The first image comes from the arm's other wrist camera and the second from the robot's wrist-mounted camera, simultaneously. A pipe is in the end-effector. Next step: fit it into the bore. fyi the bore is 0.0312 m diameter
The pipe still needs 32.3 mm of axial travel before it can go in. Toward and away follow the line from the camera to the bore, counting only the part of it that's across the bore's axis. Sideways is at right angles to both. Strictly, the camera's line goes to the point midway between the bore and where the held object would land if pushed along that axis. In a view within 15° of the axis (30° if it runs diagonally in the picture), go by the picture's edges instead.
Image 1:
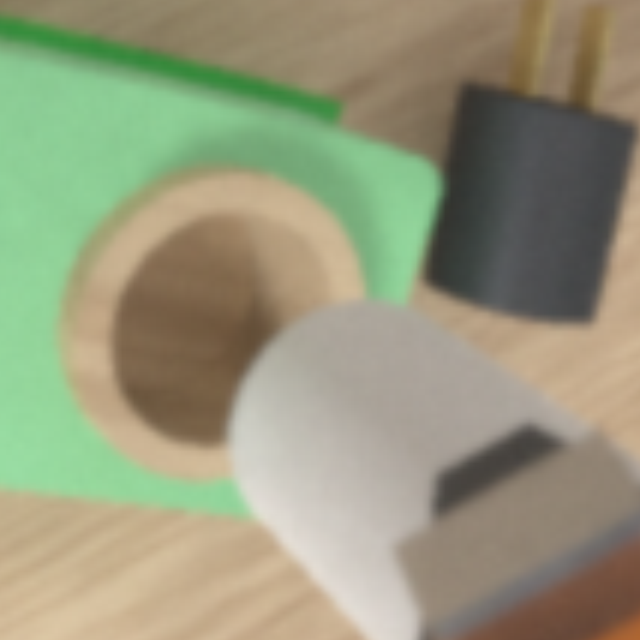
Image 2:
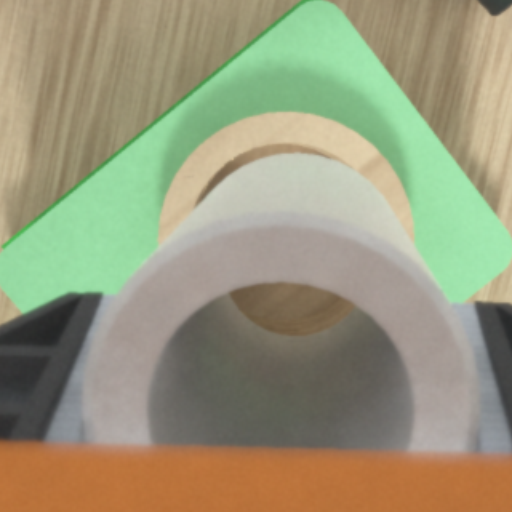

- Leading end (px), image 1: (352, 425)
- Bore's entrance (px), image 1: (225, 331)
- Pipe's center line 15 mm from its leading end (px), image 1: (416, 479)
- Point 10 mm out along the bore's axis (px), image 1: (262, 356)
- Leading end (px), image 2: (295, 264)
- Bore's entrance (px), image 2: (286, 242)
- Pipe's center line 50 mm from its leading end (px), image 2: (286, 354)
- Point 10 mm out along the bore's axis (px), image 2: (289, 247)
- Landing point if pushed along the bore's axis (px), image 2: (287, 245)
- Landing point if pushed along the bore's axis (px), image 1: (223, 334)
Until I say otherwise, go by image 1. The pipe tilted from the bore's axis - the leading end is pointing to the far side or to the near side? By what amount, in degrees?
Far side, 4°
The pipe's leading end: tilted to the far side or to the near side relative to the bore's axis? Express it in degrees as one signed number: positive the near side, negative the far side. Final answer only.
-4
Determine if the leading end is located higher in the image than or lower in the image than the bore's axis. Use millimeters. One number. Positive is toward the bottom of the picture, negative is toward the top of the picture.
0.4
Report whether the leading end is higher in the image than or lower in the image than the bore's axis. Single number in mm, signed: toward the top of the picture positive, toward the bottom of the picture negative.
-0.4
